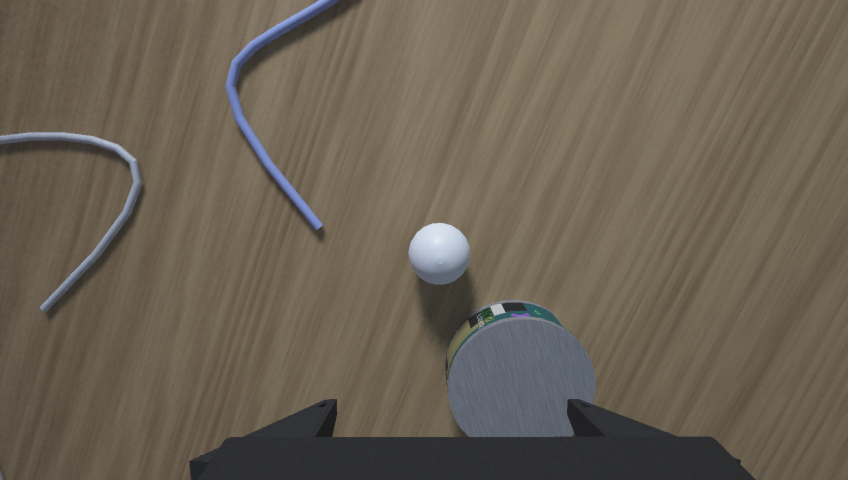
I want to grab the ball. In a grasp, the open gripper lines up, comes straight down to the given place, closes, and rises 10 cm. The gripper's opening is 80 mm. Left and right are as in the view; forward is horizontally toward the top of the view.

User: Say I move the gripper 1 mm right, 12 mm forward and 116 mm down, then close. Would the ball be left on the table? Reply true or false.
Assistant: true

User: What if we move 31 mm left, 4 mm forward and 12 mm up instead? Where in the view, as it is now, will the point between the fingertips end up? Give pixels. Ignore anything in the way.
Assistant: (358, 416)

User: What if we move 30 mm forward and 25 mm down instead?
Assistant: (449, 300)
